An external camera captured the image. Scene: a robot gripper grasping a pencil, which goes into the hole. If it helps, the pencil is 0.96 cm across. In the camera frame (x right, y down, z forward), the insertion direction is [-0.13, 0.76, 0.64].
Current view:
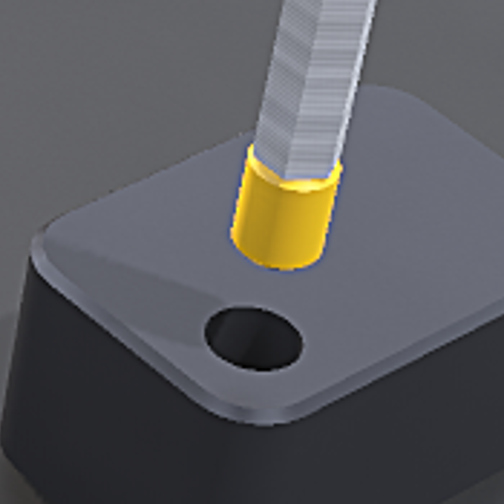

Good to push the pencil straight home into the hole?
Yes. It's lined up and straight, so push it straight in.

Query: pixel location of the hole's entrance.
(253, 338)

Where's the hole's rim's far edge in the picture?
(260, 308)

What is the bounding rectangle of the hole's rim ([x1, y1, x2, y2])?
[204, 306, 302, 371]

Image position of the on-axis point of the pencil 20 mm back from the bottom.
(309, 92)

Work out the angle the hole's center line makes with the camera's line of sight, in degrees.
51°

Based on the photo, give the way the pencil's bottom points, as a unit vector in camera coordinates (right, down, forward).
[-0.13, 0.76, 0.64]

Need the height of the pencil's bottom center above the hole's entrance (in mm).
13 mm

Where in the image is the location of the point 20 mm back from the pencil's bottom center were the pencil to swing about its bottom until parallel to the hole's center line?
(309, 92)

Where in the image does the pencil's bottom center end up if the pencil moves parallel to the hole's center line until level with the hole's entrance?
(255, 339)

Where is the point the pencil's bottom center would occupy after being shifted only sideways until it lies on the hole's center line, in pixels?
(274, 246)

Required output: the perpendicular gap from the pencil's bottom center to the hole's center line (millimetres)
0 mm
